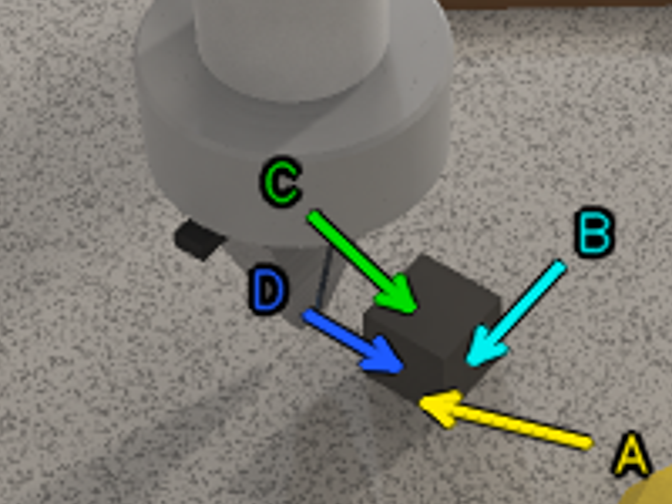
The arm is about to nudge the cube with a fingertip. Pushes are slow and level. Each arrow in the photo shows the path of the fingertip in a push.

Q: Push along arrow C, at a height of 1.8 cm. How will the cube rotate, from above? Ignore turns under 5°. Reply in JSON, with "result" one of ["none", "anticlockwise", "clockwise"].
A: {"result": "none"}
